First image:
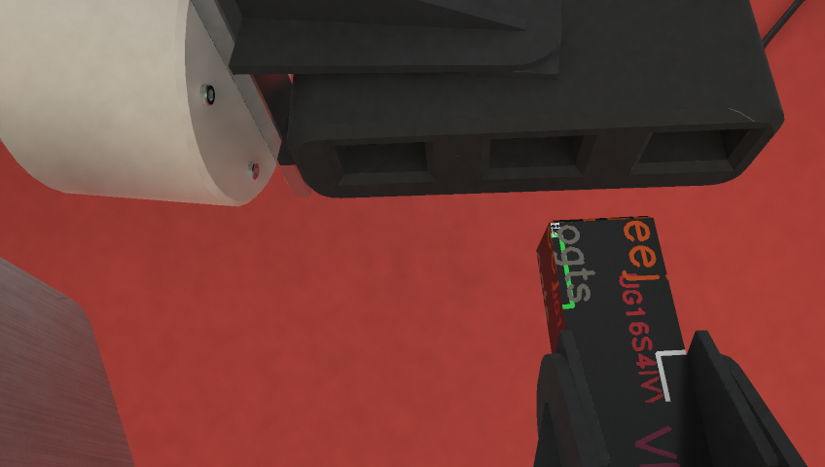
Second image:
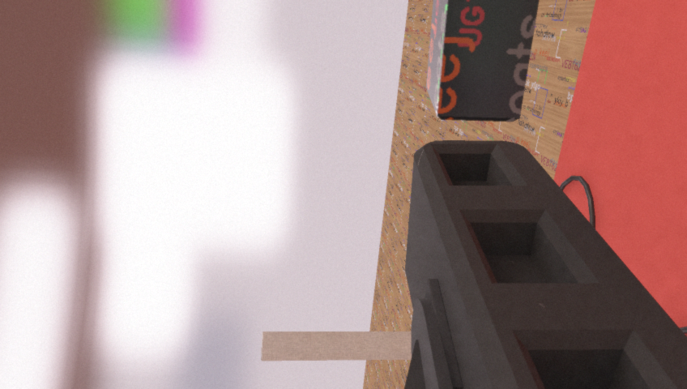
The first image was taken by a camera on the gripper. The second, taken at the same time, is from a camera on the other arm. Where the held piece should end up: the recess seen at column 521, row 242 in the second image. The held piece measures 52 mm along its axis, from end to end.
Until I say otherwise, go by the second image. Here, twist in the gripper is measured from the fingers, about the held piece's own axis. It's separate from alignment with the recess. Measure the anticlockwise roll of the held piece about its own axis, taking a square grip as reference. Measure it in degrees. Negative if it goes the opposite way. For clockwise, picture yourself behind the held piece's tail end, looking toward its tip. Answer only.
0
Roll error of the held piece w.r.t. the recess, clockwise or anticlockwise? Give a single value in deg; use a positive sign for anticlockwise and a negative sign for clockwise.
-4
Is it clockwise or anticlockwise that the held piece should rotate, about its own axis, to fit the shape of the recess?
anticlockwise
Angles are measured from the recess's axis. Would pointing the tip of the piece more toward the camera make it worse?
Yes
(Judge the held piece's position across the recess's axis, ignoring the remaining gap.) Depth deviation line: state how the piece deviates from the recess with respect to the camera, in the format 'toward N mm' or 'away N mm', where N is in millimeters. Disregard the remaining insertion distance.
away 3.6 mm
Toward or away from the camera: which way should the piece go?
Toward the camera
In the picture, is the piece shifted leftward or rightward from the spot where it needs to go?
It's shifted leftward.
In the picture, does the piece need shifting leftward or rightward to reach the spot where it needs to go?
It needs shifting rightward.
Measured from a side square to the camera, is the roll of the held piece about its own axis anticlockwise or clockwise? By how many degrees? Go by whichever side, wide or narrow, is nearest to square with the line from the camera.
anticlockwise, 11 degrees
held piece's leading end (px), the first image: (591, 230)
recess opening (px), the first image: (535, 158)
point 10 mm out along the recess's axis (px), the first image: (539, 196)
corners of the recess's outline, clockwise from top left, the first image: (491, 144), (586, 140), (575, 172), (489, 175)
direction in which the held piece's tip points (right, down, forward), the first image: [-0.05, -0.91, 0.41]
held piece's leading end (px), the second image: (467, 106)
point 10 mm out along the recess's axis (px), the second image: (531, 195)
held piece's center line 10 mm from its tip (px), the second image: (474, 49)
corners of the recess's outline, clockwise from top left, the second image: (471, 214), (539, 214), (582, 275), (500, 276)
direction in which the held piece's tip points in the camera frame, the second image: [-0.01, 0.91, 0.42]
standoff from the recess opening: 24.0 mm
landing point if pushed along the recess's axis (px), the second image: (453, 220)
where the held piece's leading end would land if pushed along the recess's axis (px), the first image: (577, 129)
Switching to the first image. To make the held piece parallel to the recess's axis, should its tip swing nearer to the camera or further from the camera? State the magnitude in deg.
further, 1 degree
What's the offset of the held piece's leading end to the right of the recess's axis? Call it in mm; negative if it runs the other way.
9.9
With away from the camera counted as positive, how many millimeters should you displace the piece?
9.6 mm
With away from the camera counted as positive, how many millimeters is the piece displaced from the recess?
-9.6 mm
